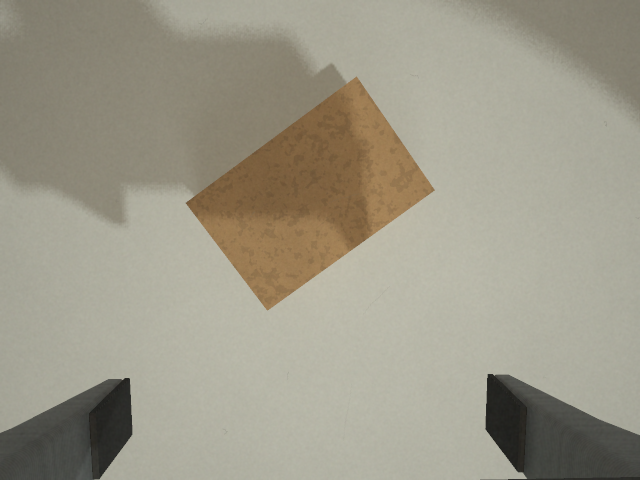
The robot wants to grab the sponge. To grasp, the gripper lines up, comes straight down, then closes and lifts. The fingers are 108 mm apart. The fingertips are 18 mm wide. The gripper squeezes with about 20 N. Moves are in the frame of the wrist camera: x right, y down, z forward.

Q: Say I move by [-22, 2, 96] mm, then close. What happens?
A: The fingers miss it, and close on air.

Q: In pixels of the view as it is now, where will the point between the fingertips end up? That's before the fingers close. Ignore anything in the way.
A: [273, 338]

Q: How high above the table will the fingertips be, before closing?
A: 20 mm

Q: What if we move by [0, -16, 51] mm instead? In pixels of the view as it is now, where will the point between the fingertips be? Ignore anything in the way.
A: [313, 319]

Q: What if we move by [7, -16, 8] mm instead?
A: [331, 345]

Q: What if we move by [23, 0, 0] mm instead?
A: [385, 403]

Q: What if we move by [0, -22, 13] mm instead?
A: [311, 323]
